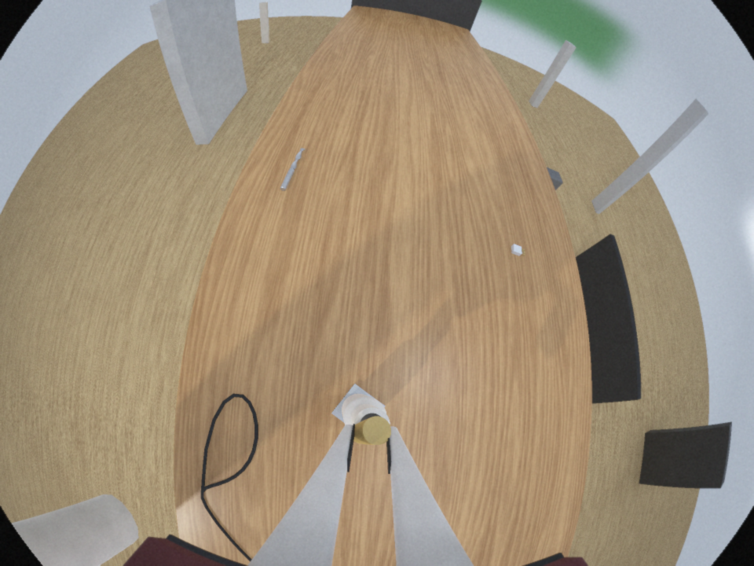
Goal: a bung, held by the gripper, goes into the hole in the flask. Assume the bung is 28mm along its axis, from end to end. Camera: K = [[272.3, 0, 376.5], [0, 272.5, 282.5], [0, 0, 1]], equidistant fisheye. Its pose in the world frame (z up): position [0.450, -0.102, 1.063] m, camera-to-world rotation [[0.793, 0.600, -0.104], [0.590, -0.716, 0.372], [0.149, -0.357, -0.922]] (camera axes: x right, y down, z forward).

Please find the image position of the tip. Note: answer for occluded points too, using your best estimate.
(360, 433)

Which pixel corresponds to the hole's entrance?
(372, 424)

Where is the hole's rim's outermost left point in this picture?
(359, 425)

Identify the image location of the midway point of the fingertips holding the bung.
(370, 430)

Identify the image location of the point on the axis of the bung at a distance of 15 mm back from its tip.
(369, 431)

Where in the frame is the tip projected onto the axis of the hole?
(372, 425)

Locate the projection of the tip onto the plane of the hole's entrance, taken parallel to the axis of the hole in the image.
(360, 432)

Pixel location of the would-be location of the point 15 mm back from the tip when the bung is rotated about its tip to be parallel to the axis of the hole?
(363, 438)

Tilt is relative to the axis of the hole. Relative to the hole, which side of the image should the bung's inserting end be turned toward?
Right

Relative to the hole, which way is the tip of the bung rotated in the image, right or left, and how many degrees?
Left, 11 degrees

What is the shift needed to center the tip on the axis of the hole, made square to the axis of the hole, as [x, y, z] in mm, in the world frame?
[2.6, 7.7, 0.0]

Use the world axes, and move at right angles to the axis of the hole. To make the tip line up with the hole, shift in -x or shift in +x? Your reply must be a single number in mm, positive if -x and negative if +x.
-2.6

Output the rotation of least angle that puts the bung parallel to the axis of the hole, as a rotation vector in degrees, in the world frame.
[17, -2, 0]

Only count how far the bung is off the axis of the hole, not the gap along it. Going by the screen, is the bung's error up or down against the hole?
The error is down on the screen.

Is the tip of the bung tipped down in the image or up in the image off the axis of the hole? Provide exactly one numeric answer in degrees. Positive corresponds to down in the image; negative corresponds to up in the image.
13
